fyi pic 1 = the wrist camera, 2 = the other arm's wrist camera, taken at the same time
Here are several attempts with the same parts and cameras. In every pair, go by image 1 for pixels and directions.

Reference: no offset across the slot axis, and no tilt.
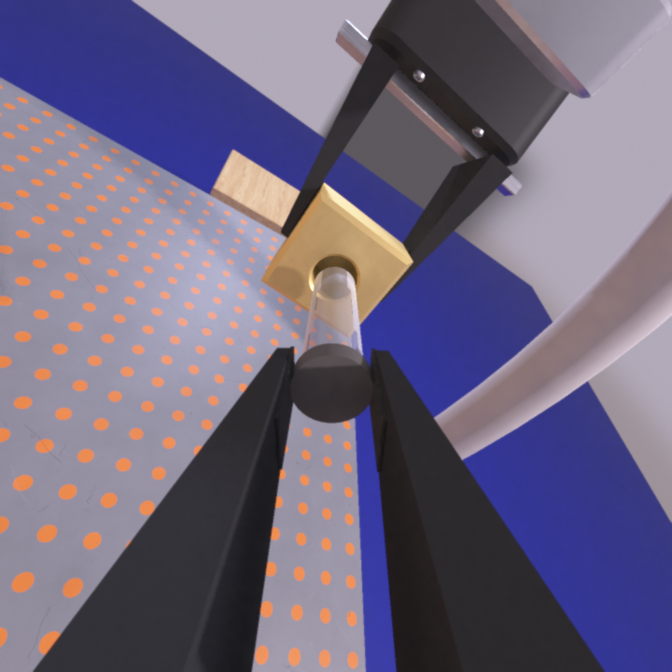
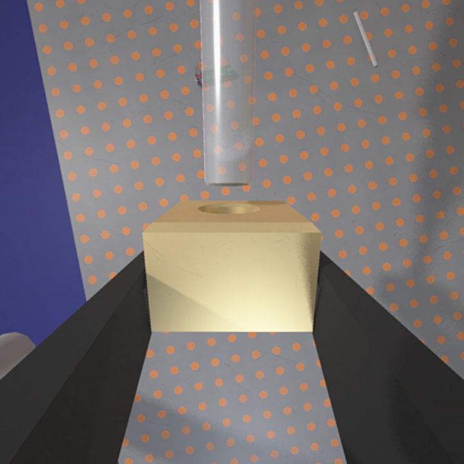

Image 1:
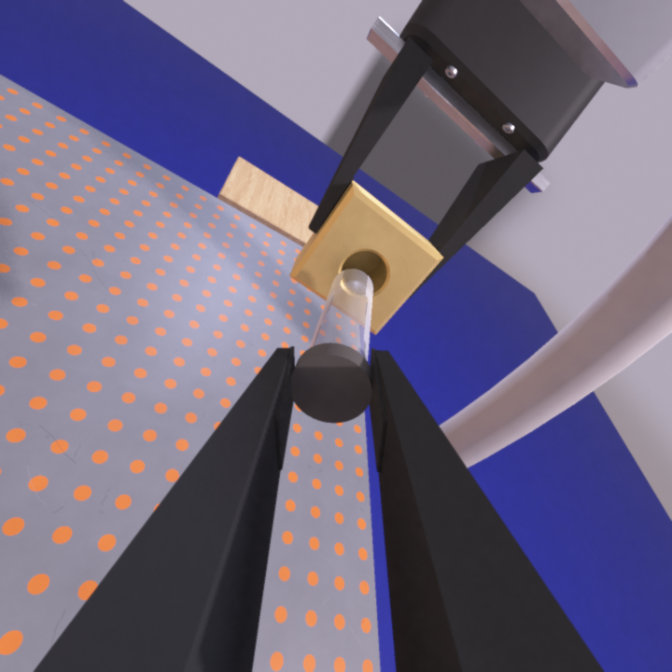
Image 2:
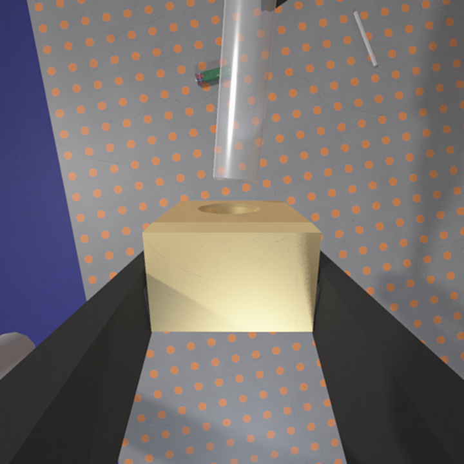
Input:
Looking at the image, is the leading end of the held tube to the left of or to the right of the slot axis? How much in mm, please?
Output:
5.6 mm left

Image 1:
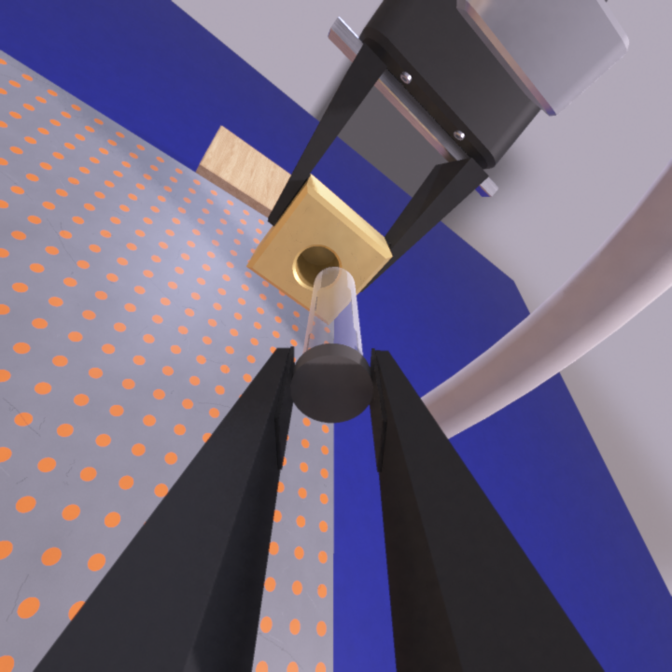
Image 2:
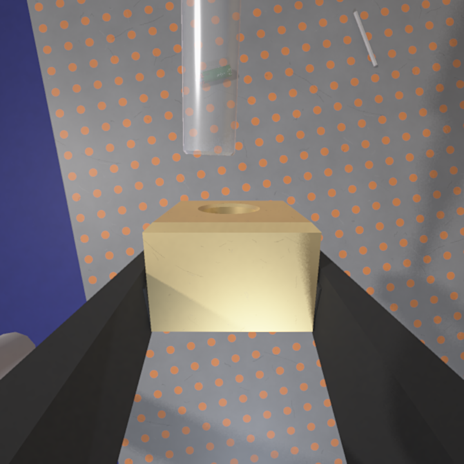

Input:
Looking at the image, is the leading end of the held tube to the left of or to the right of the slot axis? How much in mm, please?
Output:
7.8 mm right

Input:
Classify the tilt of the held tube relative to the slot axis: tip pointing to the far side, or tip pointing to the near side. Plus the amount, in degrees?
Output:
2 degrees to the far side

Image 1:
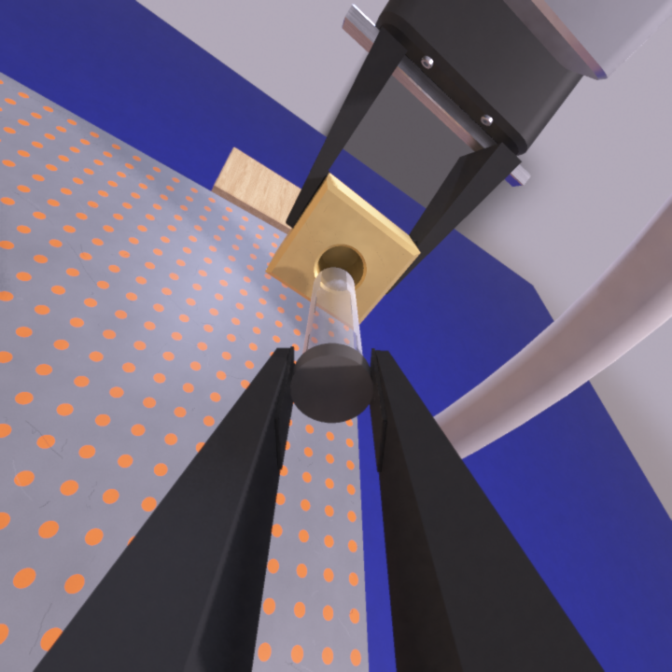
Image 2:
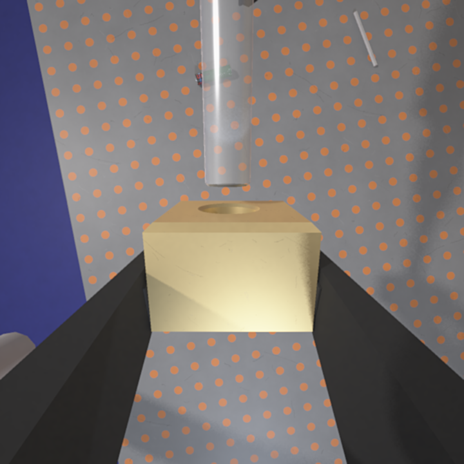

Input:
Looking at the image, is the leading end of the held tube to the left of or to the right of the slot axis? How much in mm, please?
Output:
2.7 mm left

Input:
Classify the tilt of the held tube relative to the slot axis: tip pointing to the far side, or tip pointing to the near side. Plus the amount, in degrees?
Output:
0 degrees

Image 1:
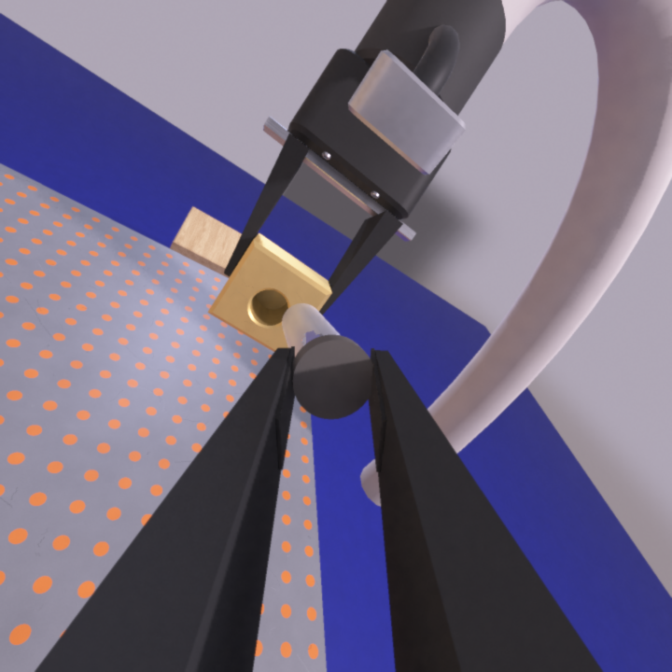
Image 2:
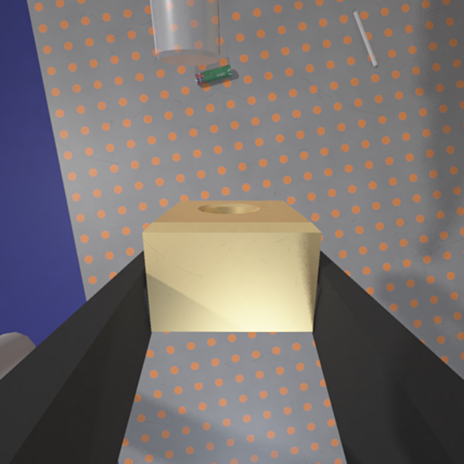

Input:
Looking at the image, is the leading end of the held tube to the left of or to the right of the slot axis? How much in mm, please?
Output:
16.3 mm right

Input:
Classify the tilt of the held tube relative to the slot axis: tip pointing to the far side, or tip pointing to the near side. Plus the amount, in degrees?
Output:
8 degrees to the far side
